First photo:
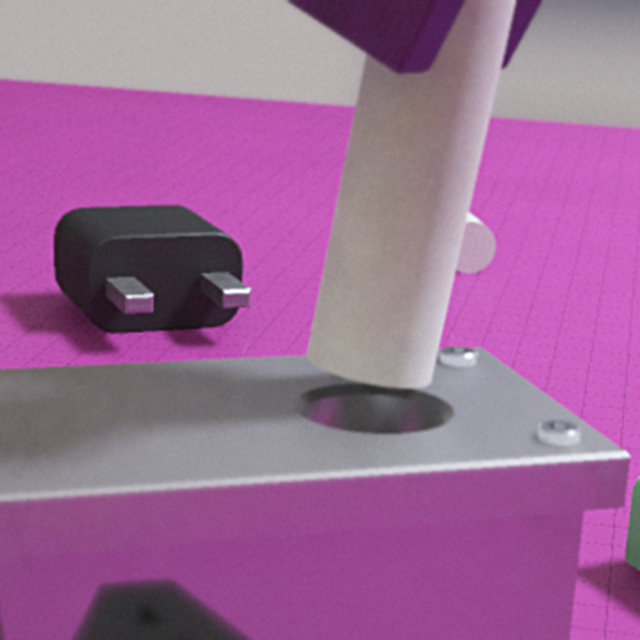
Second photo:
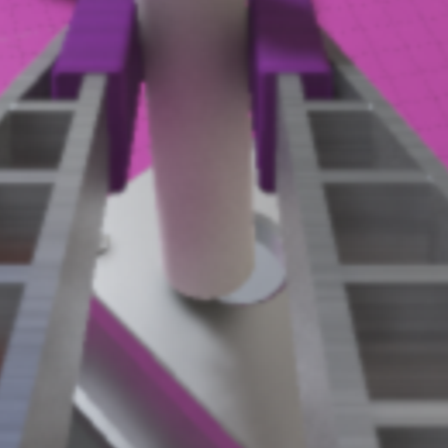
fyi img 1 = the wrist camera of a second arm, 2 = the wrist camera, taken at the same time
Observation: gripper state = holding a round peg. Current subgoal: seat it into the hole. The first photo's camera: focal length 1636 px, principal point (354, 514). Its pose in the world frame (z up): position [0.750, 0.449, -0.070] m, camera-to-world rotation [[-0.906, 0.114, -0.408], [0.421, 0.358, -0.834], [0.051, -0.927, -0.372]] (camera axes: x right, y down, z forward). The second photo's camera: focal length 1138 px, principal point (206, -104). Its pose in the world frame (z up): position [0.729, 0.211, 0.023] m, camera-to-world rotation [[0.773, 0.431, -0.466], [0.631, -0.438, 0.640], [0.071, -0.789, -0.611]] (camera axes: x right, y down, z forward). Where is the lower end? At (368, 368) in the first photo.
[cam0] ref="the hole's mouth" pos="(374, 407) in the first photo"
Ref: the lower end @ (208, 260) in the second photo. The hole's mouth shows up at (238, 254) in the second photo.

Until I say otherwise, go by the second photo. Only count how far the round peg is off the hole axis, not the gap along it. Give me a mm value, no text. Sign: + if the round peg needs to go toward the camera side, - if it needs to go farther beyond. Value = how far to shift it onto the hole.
-3.6
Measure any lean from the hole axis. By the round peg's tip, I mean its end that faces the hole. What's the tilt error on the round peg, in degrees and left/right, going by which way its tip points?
7° right
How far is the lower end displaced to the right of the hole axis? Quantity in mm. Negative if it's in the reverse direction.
-4.3
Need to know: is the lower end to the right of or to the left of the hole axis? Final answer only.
Left
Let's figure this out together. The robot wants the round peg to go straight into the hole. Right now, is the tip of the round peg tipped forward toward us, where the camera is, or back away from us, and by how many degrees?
Forward toward us, 5 degrees.
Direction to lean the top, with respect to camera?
Toward the camera.
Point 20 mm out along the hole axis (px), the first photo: (384, 221)
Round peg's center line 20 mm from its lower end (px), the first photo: (406, 186)
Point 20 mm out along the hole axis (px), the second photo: (250, 169)
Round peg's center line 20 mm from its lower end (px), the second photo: (201, 161)
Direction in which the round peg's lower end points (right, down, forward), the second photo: [0.04, 0.85, 0.52]
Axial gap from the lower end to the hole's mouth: 2.7 mm
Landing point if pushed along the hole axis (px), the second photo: (206, 270)
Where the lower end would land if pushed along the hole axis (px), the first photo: (367, 391)
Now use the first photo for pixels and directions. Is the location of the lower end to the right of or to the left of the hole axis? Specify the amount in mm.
0.8 mm left
